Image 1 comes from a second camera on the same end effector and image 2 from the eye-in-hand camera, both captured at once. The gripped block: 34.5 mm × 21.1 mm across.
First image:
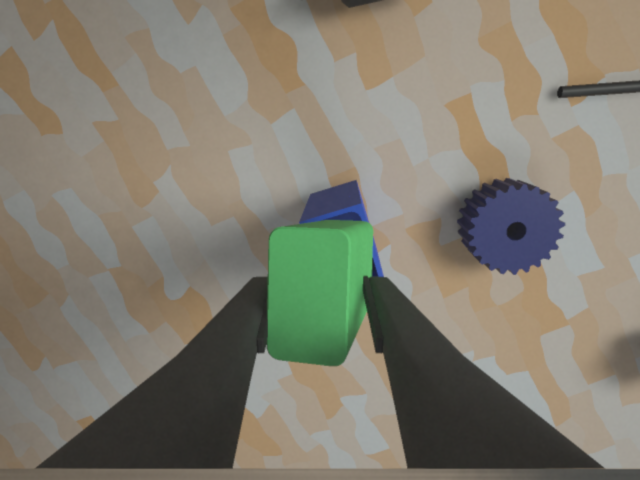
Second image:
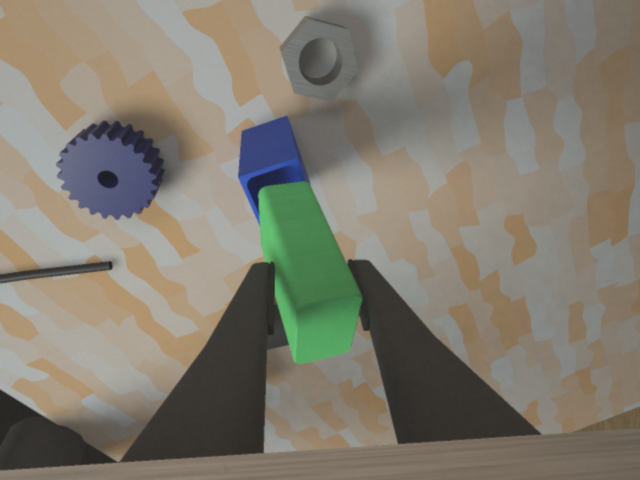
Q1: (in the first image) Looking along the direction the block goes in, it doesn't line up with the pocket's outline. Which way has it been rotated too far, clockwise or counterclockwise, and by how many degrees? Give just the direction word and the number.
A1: clockwise 18
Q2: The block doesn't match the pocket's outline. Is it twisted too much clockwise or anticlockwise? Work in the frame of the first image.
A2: clockwise
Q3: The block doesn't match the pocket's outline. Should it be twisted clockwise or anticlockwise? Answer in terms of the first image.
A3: anticlockwise
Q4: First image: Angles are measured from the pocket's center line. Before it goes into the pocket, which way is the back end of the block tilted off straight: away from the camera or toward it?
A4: The back end is tilted 13° toward the camera.
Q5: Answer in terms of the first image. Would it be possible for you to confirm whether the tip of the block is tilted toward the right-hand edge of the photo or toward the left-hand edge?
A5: It is tilted toward the right-hand edge.
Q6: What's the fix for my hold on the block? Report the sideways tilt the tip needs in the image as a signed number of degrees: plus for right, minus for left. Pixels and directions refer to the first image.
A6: -9°
